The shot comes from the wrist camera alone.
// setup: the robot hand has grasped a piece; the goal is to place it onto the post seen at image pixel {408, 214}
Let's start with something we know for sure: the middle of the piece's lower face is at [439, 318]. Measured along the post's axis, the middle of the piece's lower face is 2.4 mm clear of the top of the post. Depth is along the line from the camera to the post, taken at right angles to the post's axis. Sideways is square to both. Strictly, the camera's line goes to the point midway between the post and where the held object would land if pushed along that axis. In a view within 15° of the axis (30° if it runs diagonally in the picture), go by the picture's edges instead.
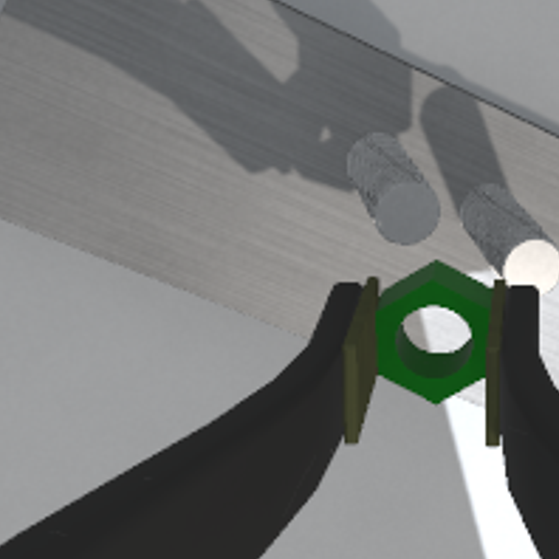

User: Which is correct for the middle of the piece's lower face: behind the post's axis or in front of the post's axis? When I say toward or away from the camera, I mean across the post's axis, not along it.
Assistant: behind

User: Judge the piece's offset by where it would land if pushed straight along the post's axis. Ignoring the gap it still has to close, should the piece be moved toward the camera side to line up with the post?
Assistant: Yes

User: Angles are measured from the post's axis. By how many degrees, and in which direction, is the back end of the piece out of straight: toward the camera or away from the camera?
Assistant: 9°, toward the camera

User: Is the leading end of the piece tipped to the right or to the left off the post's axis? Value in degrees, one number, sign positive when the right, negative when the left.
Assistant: 15

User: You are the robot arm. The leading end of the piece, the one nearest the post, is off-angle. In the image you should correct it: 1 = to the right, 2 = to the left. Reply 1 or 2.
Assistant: 2
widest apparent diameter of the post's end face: 67 px
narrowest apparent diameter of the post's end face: 61 px
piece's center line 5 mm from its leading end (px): [435, 336]
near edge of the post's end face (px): [392, 187]
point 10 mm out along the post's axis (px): [426, 243]
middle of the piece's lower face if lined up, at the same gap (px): [412, 220]
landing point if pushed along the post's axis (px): [434, 310]
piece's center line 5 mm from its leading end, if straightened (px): [448, 336]
